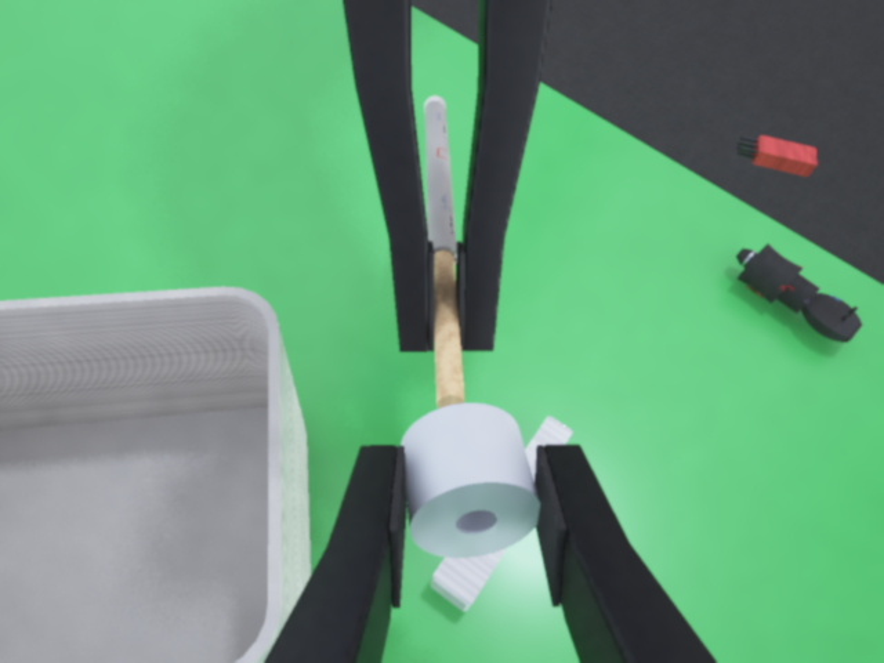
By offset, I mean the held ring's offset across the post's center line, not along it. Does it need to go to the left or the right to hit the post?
left
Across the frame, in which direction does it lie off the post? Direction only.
right
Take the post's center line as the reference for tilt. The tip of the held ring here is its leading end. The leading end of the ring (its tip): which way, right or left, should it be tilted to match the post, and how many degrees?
Right, 6°
